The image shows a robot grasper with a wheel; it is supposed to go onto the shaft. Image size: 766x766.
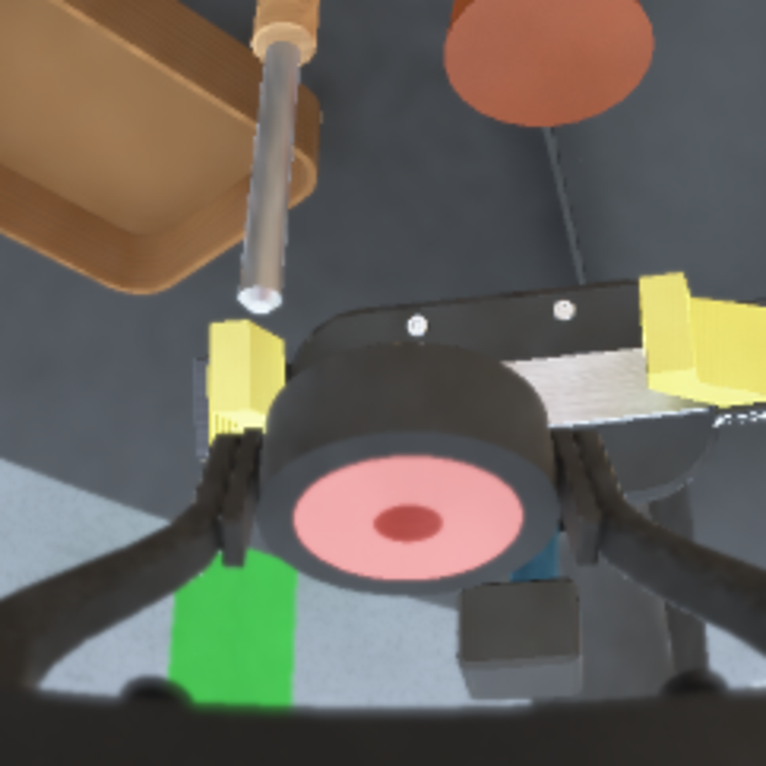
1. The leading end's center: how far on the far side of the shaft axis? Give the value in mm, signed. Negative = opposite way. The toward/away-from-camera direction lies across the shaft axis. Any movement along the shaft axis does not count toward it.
-15.9

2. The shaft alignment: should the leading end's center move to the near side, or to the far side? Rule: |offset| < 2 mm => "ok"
Far side

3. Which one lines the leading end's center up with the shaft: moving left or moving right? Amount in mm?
20.5 mm left

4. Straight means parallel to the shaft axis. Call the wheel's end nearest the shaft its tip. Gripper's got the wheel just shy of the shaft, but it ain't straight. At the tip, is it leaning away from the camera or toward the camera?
Away

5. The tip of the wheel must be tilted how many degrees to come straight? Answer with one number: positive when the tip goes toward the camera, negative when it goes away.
+13°

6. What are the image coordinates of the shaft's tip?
[259, 307]

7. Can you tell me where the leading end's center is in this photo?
[406, 433]

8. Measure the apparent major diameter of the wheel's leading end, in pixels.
282

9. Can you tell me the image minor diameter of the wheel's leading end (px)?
174

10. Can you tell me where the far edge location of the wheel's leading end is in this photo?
[395, 511]

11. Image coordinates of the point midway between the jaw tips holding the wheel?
[407, 448]

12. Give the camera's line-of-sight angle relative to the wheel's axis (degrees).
52

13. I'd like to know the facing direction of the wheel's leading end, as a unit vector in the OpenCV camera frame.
[0.00, -0.63, 0.78]

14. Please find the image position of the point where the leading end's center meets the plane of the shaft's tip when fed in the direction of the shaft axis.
[404, 251]
